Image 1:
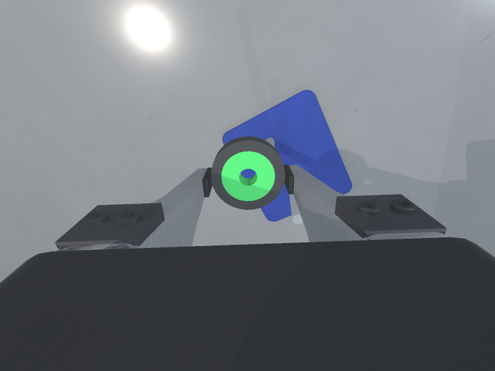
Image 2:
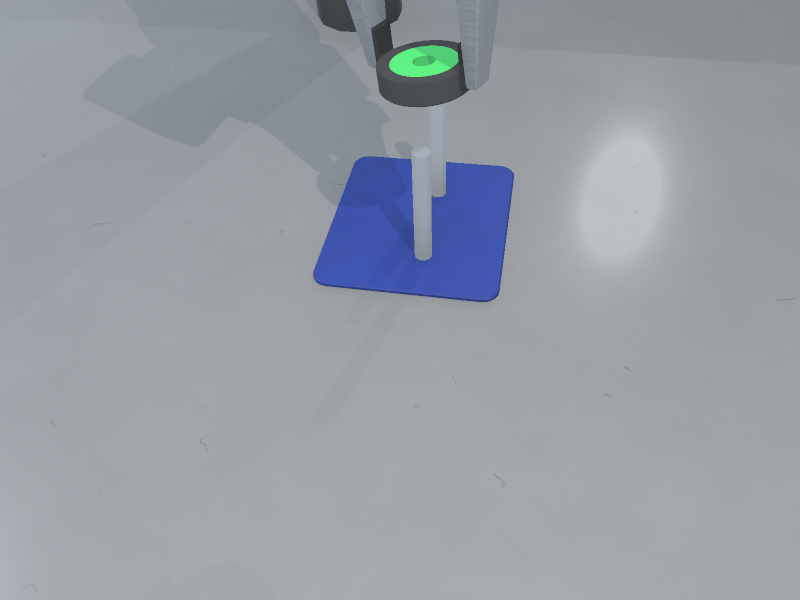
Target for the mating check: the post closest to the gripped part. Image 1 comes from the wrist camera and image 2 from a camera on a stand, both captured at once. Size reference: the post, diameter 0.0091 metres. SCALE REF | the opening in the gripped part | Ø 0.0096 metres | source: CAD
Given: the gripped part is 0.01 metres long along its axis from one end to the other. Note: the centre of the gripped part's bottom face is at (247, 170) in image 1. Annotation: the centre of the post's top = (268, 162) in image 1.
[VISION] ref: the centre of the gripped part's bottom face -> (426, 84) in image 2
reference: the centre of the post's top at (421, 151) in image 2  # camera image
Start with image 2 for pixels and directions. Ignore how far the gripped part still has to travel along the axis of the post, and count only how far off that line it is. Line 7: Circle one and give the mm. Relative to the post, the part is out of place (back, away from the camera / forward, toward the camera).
Forward, toward the camera, 13.9 mm
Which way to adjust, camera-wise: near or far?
Far.
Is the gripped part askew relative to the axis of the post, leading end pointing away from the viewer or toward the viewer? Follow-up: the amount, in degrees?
Toward, 4°
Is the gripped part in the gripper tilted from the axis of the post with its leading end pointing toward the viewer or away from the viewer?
Toward
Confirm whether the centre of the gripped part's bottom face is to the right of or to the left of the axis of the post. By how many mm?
Right, 3.0 mm
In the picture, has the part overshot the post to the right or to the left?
It has overshot to the right.
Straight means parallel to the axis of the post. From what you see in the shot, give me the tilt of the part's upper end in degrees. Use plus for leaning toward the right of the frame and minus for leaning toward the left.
-5°
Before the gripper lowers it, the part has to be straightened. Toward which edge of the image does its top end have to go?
Right
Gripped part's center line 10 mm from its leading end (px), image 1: (248, 177)
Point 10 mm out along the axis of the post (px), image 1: (268, 167)
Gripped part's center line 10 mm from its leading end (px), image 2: (424, 61)
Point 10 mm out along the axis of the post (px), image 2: (420, 133)
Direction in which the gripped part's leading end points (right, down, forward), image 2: [0.12, 0.74, 0.66]
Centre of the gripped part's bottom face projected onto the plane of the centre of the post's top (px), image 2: (427, 169)
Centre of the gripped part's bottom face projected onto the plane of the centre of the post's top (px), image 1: (253, 150)
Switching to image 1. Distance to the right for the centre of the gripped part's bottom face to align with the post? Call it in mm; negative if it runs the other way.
12.1
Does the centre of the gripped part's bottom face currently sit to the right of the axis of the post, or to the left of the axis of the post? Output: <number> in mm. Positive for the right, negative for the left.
-12.1
